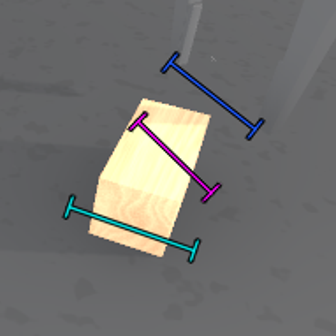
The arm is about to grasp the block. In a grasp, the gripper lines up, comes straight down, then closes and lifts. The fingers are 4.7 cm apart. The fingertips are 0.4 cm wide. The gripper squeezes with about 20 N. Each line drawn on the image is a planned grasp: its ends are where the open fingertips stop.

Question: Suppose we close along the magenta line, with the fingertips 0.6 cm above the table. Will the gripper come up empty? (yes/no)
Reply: yes
